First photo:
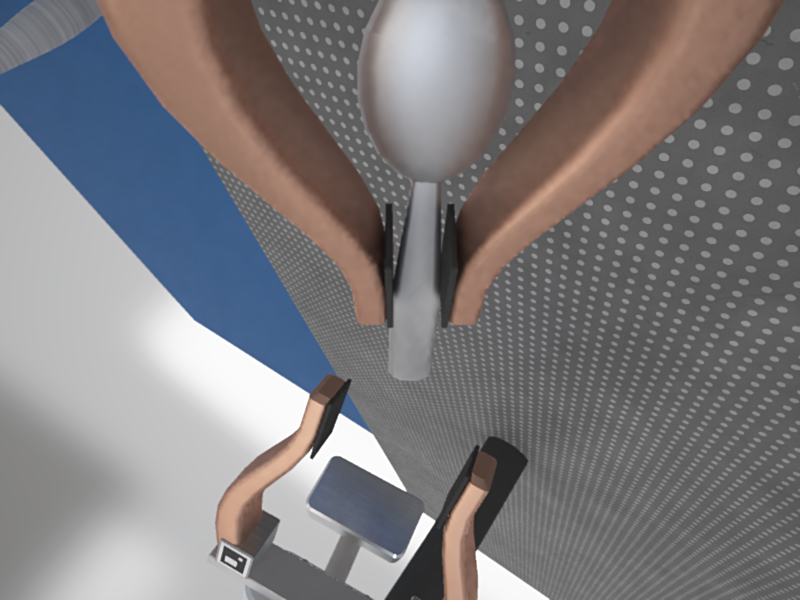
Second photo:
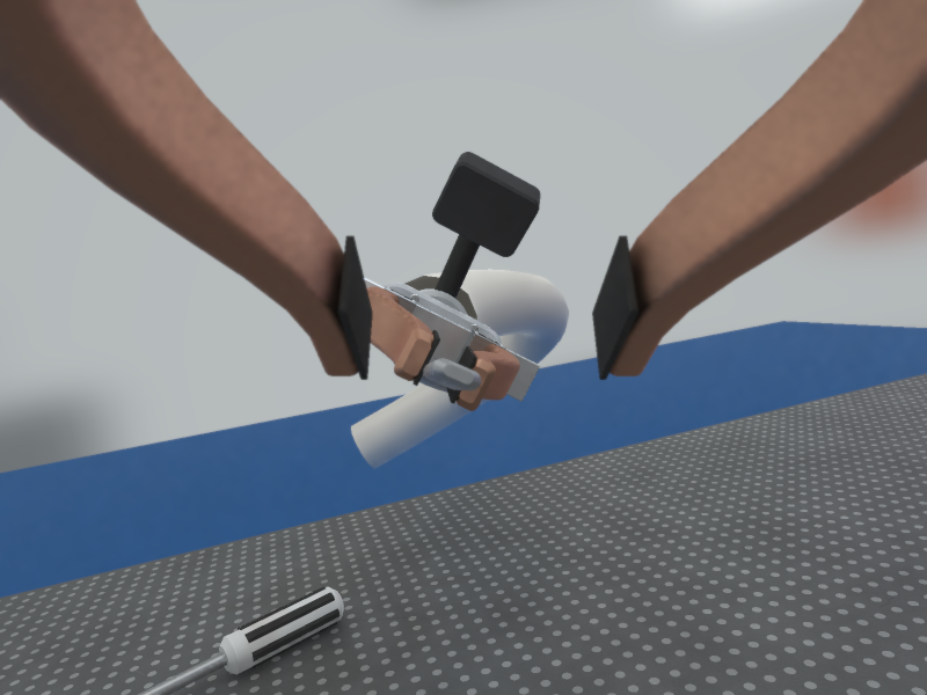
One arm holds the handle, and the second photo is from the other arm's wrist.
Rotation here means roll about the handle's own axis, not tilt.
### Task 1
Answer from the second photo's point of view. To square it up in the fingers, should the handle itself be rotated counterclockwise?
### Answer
No

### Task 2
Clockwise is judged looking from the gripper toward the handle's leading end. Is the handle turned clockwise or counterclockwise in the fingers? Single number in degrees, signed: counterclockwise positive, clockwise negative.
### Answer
-3
